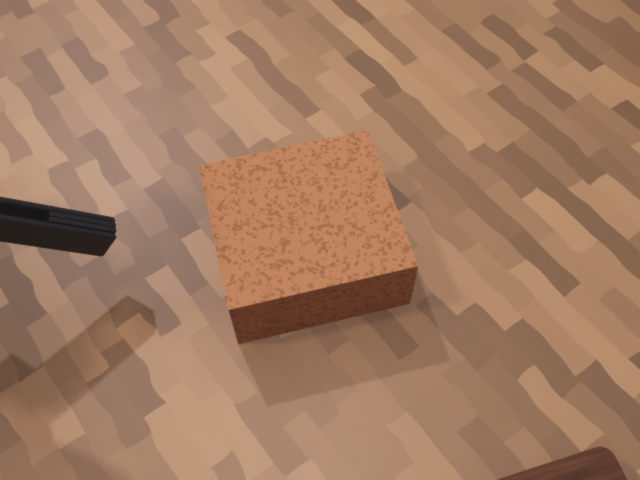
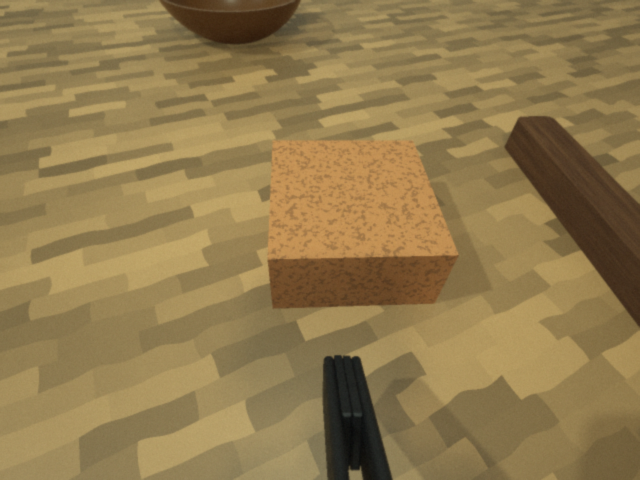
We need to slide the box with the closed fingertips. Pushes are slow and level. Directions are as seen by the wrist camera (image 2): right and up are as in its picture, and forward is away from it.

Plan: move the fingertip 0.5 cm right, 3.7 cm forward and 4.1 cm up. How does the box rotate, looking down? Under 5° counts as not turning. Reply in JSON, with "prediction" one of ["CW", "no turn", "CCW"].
{"prediction": "no turn"}
